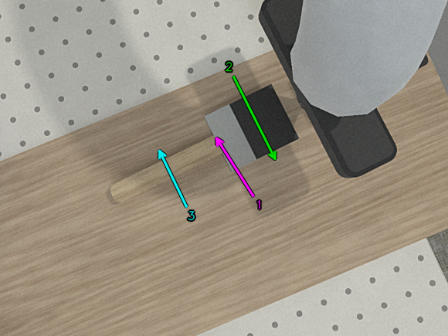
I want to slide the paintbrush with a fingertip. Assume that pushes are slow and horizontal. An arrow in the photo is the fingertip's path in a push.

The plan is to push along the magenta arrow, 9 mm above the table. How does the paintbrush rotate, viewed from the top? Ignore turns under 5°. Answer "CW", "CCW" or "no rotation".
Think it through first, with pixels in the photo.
The push goes from (253, 195) to (216, 138).
In the photo, it goes mostly up.
The center of mass is at (220, 143).
The push's line passes through the center of mass.
Pushing up, through the center of mass, slides it with almost no turn.
Answer: no rotation
